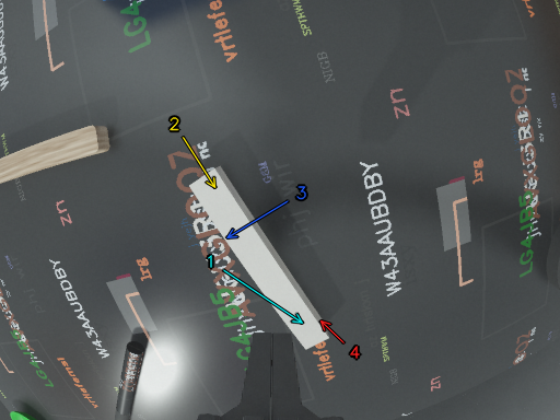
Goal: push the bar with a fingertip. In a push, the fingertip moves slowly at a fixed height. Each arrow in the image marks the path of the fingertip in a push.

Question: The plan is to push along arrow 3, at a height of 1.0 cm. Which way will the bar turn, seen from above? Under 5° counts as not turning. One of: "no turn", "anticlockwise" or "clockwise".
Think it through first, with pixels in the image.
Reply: The push goes from (287, 201) to (227, 237).
In the image, it goes mostly left.
The center of mass is at (264, 265).
The push's line passes above the center of mass.
Pushing left, above the center of mass, turns it counterclockwise.
Answer: anticlockwise
